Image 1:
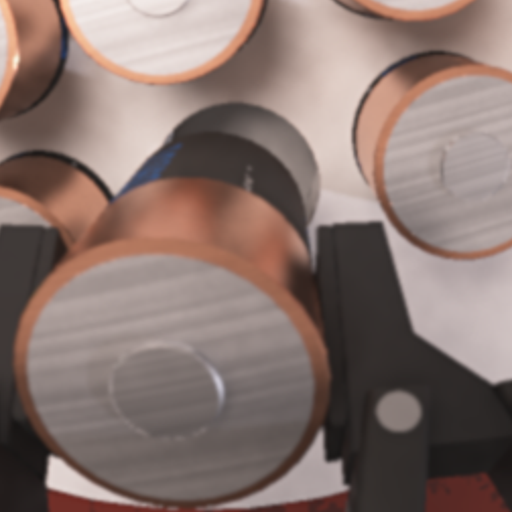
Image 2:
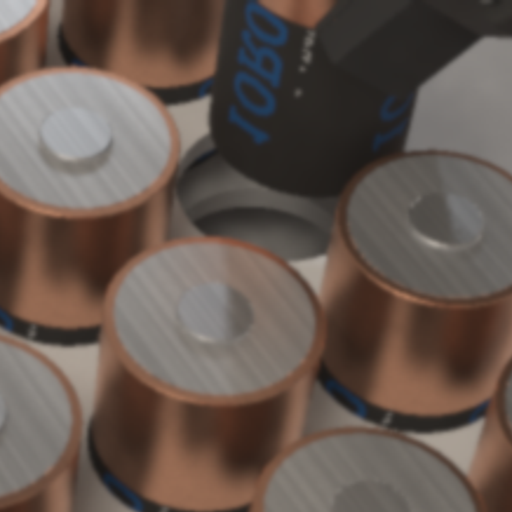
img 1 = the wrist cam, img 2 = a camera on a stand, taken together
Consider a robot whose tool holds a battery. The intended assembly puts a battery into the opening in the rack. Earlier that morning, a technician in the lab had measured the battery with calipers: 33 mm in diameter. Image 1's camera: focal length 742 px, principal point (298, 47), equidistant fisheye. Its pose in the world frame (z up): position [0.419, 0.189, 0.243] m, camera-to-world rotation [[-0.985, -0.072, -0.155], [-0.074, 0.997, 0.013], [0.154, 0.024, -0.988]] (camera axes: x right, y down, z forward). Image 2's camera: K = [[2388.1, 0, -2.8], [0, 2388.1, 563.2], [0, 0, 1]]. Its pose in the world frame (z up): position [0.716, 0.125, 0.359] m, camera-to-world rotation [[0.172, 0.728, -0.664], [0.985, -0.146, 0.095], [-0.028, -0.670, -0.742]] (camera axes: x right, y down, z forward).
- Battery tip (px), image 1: (214, 221)
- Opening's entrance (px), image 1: (235, 185)
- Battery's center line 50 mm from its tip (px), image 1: (179, 342)
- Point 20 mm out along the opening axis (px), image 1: (229, 213)
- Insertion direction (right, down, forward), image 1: [-0.03, -0.06, 1.00]
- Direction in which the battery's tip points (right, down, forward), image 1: [-0.03, -0.06, 1.00]
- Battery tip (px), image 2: (307, 127)
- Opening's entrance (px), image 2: (274, 188)
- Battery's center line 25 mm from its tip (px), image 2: (329, 11)
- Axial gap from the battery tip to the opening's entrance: 17 mm
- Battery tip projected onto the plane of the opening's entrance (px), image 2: (293, 199)
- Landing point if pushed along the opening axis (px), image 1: (220, 197)

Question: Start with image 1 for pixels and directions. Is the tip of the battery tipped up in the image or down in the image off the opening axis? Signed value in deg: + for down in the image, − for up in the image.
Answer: 0

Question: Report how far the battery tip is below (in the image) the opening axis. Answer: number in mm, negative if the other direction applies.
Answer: 2

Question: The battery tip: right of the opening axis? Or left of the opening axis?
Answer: Left

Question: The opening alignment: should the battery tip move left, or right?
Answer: Right
